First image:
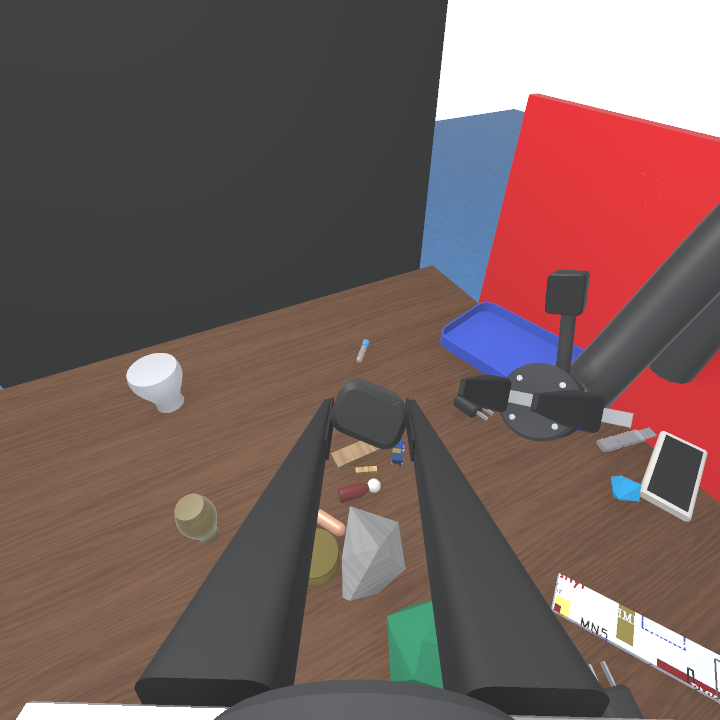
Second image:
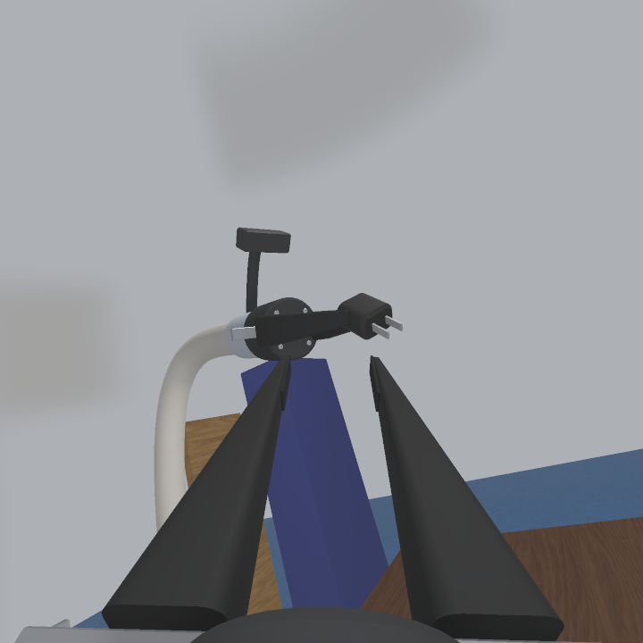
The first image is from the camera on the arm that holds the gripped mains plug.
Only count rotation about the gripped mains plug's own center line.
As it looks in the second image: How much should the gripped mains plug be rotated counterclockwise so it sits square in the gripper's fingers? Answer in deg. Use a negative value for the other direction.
-22

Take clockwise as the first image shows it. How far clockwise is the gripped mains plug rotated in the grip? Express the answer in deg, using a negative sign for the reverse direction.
22

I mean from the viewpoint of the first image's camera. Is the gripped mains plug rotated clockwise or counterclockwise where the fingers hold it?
Clockwise
